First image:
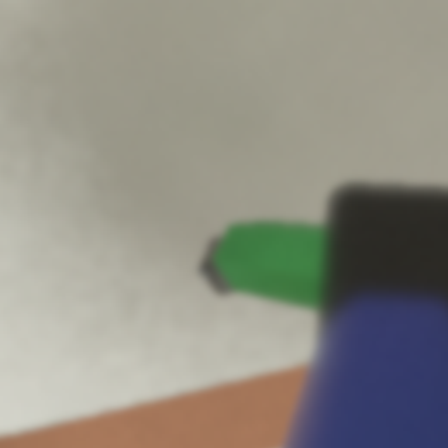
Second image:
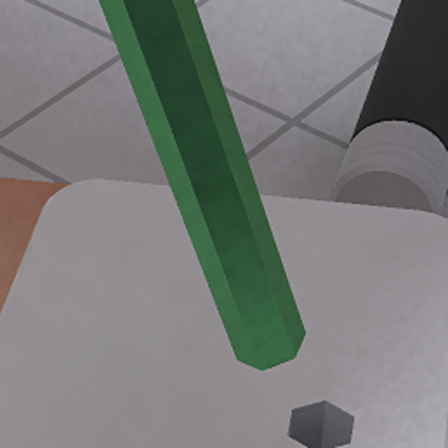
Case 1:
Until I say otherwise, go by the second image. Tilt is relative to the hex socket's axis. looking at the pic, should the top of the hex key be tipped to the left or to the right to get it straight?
right

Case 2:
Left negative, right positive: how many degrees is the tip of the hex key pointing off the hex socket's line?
19°

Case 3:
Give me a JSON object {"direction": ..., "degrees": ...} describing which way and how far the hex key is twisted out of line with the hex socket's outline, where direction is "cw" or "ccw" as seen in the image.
{"direction": "cw", "degrees": 8}

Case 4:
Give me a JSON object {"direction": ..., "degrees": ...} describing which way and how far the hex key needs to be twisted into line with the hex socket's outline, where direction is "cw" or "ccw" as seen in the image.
{"direction": "ccw", "degrees": 8}

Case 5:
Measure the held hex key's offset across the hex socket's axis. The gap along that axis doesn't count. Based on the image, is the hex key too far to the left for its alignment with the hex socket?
Yes

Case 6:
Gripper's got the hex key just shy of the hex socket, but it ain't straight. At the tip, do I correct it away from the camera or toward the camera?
Away

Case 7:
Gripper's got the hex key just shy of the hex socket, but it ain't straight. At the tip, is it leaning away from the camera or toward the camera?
Toward
